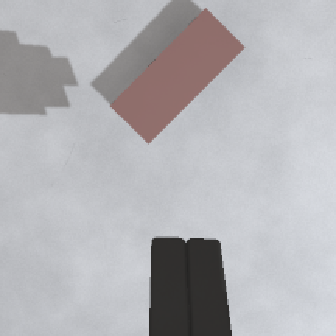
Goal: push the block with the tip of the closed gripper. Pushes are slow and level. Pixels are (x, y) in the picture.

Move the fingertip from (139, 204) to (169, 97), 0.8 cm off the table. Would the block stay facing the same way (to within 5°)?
No
